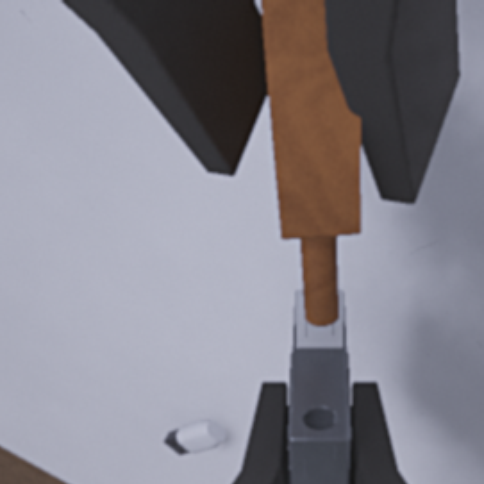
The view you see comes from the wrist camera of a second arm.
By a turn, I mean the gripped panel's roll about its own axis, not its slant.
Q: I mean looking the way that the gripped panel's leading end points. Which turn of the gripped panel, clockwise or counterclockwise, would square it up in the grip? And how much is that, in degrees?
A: clockwise, 31°
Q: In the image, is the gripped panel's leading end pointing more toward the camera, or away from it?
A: away
